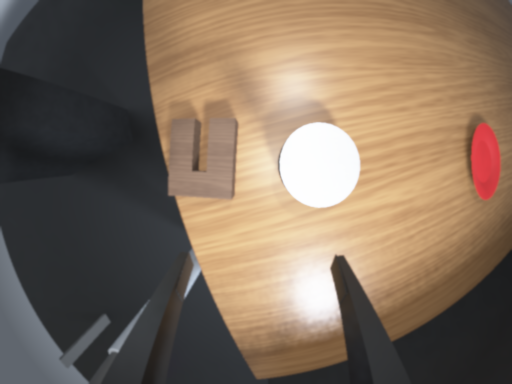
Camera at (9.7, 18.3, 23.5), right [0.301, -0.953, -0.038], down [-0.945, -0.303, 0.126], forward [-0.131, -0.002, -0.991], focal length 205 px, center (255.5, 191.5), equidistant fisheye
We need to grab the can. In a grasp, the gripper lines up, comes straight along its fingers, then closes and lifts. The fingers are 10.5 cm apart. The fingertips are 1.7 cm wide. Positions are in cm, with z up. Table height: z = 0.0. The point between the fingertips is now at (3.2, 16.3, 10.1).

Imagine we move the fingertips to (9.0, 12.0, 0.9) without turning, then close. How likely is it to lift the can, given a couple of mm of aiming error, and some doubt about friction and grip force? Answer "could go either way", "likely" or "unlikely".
could go either way

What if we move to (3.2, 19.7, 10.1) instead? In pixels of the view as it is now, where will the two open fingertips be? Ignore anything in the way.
(153, 242) and (290, 250)

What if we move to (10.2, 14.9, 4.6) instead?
(244, 171) and (351, 174)

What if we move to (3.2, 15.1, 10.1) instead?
(207, 264) and (345, 264)

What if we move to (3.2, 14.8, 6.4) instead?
(220, 246) and (334, 247)

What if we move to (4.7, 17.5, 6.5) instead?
(196, 222) and (314, 225)

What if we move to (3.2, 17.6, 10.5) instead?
(175, 254) and (319, 259)

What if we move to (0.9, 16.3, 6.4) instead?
(199, 262) and (310, 265)
